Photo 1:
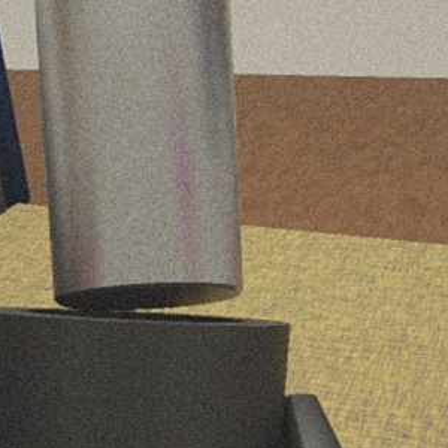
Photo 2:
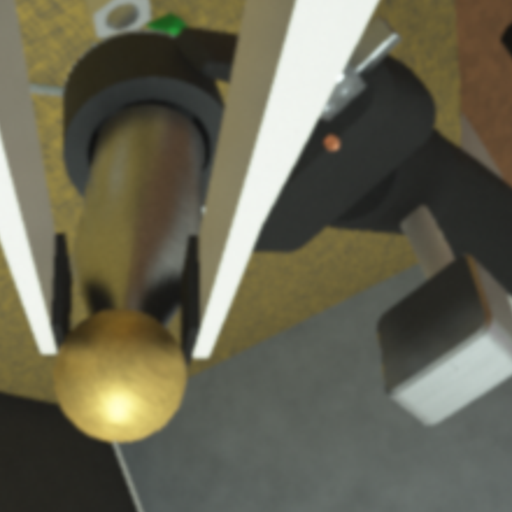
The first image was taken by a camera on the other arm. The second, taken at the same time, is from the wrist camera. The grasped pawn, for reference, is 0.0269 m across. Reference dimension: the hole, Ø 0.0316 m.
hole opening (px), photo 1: (134, 315)
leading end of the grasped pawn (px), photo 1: (148, 299)
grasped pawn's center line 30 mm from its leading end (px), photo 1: (136, 82)
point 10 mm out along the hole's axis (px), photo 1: (137, 242)
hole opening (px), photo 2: (149, 152)
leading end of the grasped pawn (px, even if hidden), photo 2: (150, 149)
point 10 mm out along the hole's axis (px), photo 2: (153, 175)
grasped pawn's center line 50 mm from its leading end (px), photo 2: (132, 286)
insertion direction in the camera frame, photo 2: [-0.04, -0.76, 0.65]
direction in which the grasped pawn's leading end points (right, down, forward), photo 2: [0.13, -0.76, 0.64]
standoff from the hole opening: 0.2 cm
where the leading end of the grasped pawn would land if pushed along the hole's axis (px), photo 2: (149, 145)
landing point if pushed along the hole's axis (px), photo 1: (148, 315)
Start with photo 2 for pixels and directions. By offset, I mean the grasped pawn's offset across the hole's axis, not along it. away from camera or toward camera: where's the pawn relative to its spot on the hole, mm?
toward camera, 2 mm
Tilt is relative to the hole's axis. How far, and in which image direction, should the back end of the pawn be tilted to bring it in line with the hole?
9.4° to the right
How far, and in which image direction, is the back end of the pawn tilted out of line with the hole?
9.4° to the left
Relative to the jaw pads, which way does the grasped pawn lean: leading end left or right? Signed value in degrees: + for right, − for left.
5.0
